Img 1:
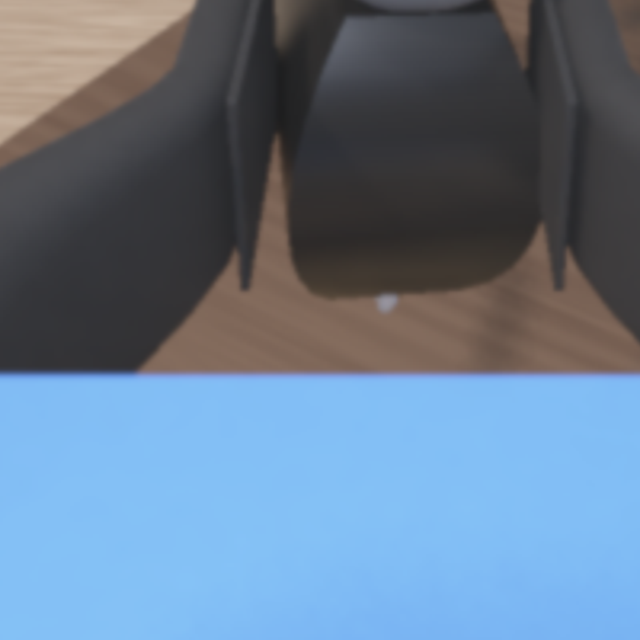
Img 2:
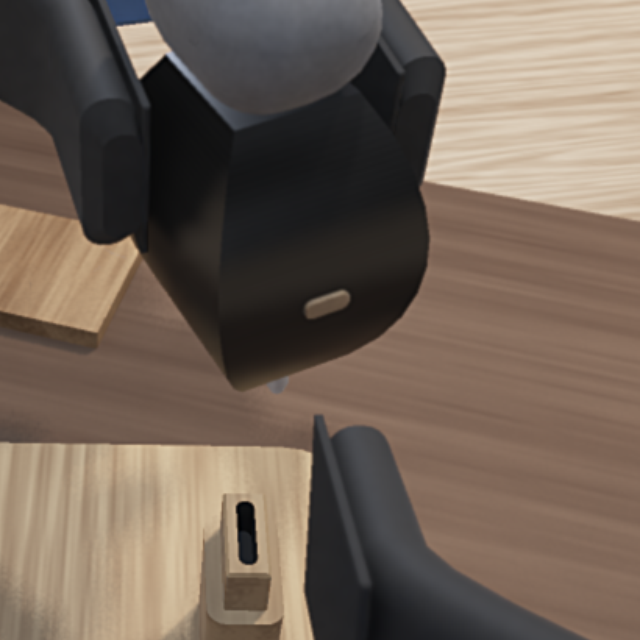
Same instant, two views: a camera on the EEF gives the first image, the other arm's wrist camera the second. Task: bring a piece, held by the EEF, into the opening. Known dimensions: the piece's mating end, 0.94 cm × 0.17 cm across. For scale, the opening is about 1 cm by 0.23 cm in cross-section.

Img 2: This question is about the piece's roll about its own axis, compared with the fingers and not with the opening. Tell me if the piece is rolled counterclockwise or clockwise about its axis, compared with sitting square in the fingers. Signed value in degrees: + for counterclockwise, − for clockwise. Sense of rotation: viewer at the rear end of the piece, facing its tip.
+9
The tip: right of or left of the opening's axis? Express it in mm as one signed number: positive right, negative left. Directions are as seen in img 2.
0.0
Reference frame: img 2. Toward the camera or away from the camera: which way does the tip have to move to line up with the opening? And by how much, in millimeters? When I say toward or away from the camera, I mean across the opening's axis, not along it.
0.0 mm
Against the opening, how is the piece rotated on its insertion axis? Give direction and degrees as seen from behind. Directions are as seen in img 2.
Anticlockwise 23°
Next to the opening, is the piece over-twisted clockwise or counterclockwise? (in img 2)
counterclockwise
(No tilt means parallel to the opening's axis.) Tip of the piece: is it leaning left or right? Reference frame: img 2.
Right.
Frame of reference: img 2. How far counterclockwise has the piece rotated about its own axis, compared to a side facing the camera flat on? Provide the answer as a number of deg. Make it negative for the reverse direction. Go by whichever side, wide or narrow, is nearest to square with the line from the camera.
+26
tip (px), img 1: [380, 283]
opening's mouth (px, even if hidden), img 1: [386, 469]
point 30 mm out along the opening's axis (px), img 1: [379, 259]
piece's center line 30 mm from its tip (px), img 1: [401, 28]
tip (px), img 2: [263, 371]
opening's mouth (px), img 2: [246, 532]
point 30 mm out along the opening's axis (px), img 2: [266, 350]
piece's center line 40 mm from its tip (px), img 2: [259, 31]
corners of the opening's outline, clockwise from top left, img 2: [235, 501], [254, 501], [258, 564], [238, 564]
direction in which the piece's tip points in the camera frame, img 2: [0.07, 0.72, 0.69]
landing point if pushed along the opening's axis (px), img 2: [246, 532]
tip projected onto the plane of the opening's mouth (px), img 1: [385, 469]
